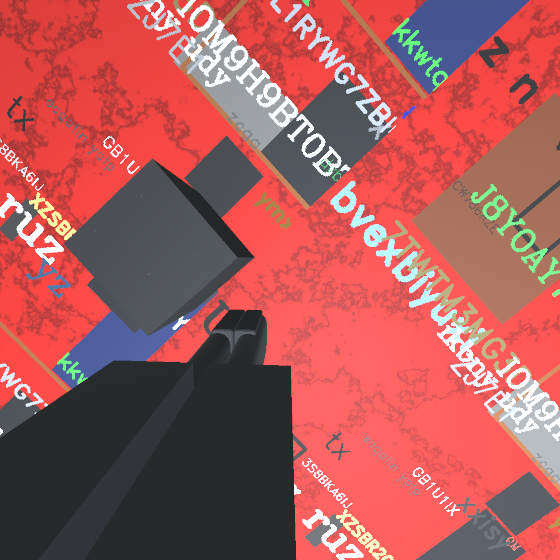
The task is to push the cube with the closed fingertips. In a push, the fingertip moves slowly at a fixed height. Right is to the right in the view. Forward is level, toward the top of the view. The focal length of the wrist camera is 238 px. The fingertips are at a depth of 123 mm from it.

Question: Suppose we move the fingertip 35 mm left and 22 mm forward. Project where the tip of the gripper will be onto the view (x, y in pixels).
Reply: (177, 292)

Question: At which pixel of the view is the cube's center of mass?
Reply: (178, 251)

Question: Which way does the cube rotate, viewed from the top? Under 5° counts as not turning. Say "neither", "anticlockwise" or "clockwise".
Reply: clockwise

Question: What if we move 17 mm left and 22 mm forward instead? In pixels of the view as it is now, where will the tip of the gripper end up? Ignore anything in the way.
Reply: (213, 291)

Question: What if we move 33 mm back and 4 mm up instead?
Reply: (245, 398)

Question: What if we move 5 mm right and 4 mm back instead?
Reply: (254, 340)
